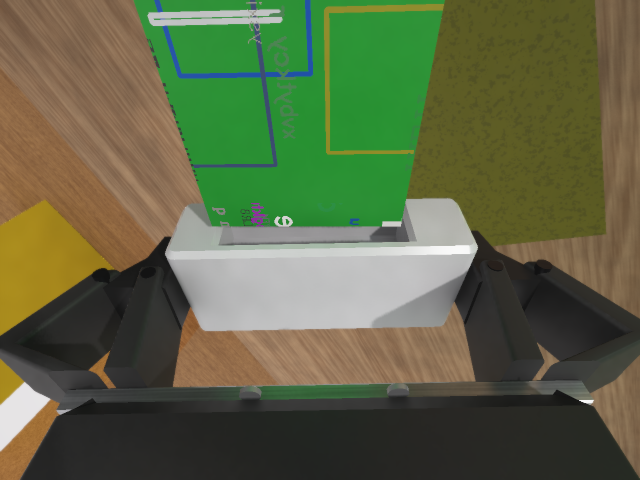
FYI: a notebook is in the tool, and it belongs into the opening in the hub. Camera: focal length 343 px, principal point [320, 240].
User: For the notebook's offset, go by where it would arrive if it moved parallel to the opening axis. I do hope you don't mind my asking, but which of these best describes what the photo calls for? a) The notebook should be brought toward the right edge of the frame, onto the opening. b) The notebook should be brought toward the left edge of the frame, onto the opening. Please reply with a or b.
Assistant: a

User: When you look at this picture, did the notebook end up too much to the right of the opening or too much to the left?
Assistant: left

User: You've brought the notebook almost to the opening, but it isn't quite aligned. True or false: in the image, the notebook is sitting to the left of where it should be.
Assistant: True

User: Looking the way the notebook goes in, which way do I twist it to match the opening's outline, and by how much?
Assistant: Counterclockwise, 2°

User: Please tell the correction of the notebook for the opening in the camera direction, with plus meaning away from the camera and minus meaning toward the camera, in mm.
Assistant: -2.6 mm
